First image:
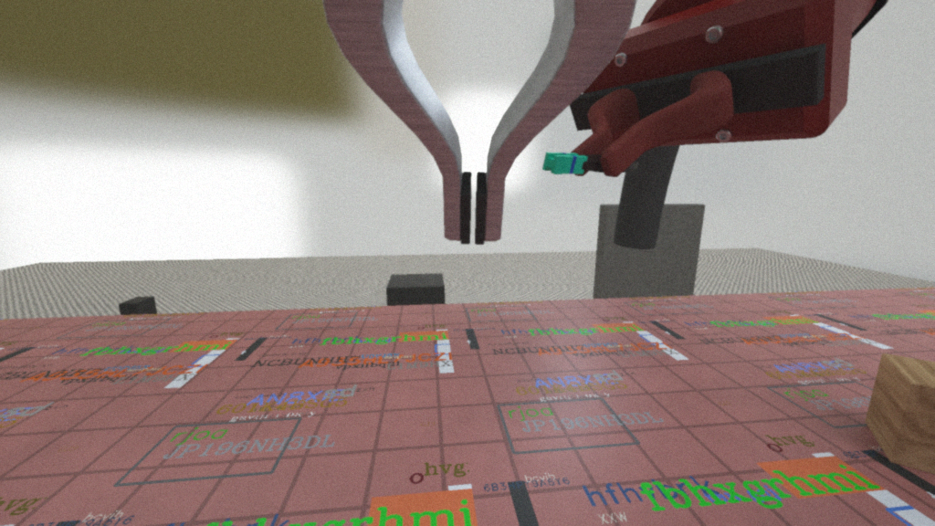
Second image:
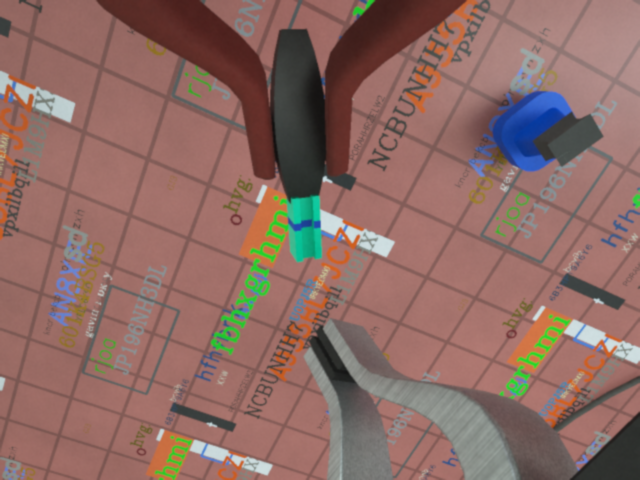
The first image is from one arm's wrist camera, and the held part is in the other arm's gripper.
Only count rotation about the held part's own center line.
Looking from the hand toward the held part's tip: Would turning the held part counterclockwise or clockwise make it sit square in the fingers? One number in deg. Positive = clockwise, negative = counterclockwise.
14.3
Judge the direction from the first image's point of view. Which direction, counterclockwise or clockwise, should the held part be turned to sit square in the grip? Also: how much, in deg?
counterclockwise, 14.3°
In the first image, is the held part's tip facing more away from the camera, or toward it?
toward
